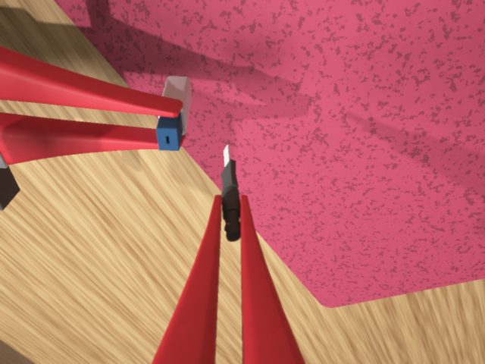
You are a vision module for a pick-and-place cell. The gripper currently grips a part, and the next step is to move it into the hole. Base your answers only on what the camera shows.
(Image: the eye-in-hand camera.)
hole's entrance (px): (167, 140)
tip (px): (226, 147)
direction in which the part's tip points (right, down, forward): [-0.08, -0.69, 0.72]
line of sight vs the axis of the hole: 37°
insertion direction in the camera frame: [-0.01, -0.67, 0.74]
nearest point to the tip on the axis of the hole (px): (167, 144)
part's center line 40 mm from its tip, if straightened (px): (224, 214)
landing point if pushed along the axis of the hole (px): (226, 143)
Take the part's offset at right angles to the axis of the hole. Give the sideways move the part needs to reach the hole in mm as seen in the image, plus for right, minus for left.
-25.7 mm
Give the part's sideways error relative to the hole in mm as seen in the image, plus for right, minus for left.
+25.7 mm
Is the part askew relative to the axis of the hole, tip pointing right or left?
left
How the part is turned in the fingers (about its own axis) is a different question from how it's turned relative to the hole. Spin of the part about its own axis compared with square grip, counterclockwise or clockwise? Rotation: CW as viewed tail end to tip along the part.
clockwise
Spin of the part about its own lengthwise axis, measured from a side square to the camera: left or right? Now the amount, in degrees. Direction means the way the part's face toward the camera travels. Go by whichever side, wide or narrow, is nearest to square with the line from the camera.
Unclear from this view: probably between 9° right and 43° right. A closer look or another angle would help.
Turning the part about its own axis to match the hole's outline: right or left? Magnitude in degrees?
Can't tell exactly from this view: somewhere between 38° left and 4° left. A closer look or another angle would help.
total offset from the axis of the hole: 25.8 mm
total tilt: 4°
